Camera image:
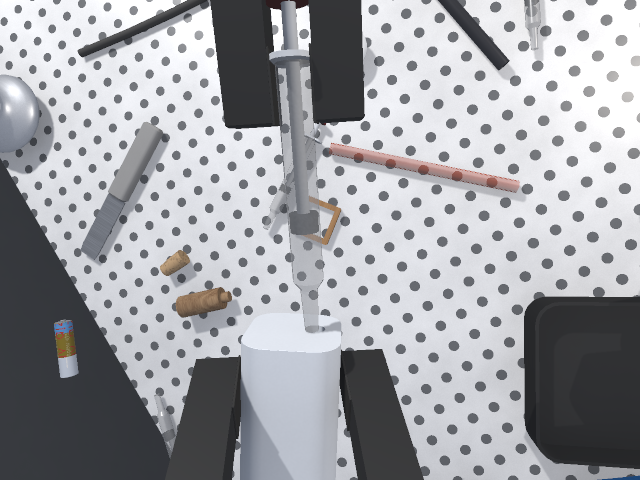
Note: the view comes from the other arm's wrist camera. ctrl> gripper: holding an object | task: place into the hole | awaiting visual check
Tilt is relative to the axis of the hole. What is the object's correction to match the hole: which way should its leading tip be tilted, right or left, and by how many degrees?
Left, 5 degrees
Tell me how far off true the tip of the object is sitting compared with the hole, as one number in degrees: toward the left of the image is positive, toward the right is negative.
-5°
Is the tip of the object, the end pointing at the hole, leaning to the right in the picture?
Yes
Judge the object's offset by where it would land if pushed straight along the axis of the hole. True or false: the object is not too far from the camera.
True
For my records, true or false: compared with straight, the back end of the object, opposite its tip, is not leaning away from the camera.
True
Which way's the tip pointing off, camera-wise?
Away from the camera.
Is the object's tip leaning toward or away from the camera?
It's leaning away from the camera.
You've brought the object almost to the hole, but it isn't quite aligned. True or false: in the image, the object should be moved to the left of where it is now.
False
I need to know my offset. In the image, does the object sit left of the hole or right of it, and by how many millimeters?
Left of it, 1 mm
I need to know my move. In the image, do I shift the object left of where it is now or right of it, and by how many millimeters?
Right of it, 1 mm
